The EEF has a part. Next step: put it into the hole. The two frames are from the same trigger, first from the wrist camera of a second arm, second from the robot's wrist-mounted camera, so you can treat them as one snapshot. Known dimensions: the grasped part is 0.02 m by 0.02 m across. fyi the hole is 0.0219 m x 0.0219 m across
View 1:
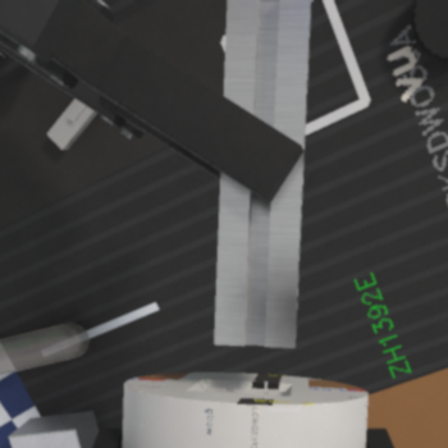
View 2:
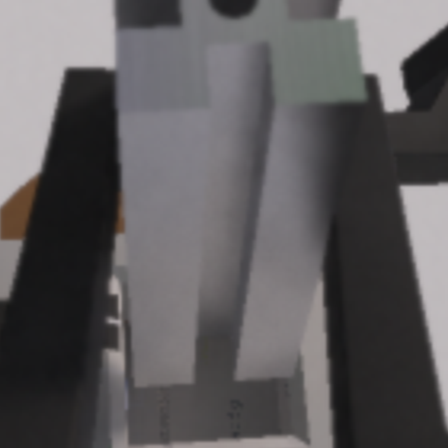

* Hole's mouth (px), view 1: (242, 387)
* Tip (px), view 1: (257, 344)
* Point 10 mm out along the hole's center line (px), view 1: (244, 349)
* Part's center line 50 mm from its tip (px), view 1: (265, 151)
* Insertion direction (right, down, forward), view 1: [-0.04, 1.00, 0.06]
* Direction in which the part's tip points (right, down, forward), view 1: [-0.04, 1.00, 0.06]
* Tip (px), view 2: (208, 303)
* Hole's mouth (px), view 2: (205, 354)
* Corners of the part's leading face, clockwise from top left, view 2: (127, 233), (278, 224), (292, 376), (134, 387)
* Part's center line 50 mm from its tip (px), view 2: (220, 157)
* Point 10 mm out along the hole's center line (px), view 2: (206, 333)
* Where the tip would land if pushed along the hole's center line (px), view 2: (206, 329)
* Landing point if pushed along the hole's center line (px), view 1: (255, 387)
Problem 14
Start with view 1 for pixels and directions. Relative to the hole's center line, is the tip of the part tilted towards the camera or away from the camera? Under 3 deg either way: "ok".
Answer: ok
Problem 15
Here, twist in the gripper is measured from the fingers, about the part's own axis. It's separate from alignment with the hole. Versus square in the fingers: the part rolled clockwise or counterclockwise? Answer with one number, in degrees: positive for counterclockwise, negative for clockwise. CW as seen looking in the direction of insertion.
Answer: +5
